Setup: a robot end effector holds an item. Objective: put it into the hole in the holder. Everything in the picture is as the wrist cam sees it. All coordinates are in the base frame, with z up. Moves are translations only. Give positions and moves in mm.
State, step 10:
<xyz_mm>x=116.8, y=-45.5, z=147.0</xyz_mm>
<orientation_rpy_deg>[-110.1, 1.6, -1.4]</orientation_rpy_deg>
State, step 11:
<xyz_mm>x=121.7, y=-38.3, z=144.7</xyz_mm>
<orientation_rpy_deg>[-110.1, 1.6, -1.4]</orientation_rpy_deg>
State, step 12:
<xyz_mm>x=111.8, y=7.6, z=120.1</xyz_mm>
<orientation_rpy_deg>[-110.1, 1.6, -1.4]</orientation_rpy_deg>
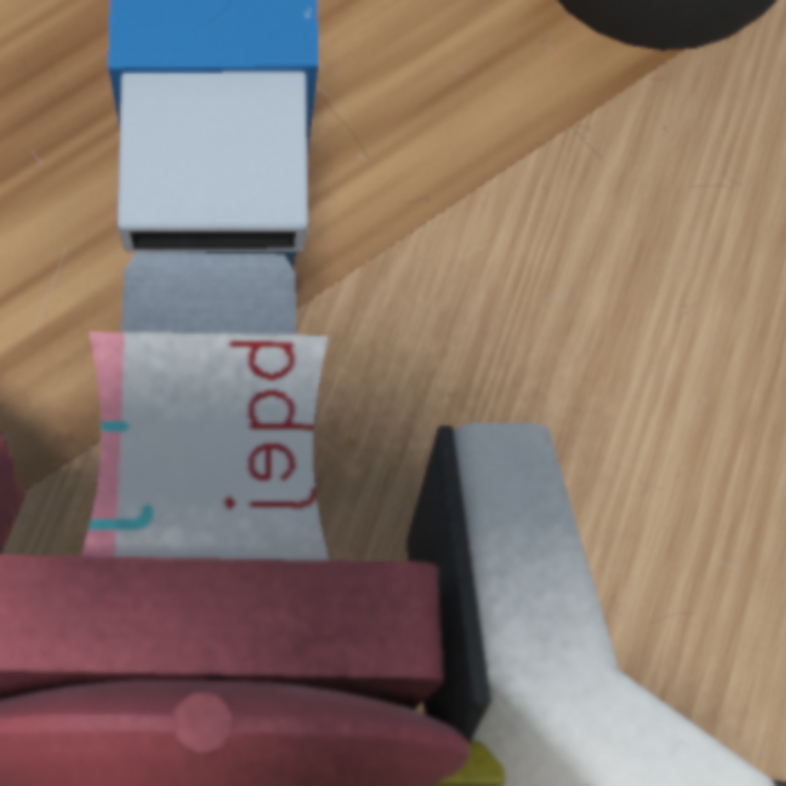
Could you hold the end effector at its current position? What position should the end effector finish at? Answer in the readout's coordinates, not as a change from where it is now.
x=111.8, y=7.6, z=120.1
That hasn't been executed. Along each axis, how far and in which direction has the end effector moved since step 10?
x=-5.0, y=53.1, z=-26.9
